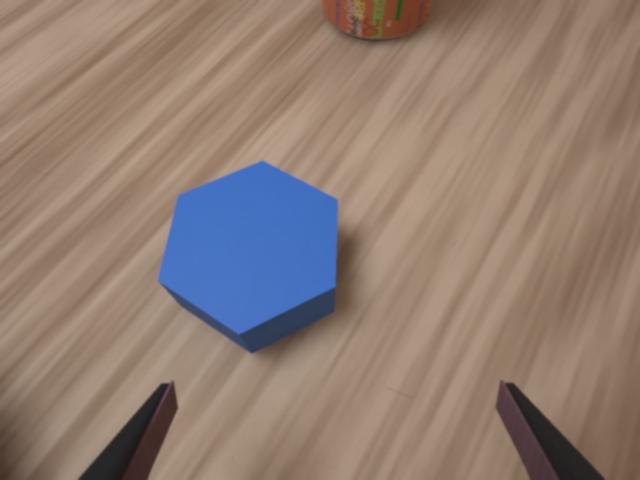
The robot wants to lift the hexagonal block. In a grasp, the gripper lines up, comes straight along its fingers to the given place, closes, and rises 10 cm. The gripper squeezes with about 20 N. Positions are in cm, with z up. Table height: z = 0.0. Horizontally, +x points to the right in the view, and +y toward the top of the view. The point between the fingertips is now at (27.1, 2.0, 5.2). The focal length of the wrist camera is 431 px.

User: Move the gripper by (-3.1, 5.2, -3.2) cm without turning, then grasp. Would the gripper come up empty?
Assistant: No
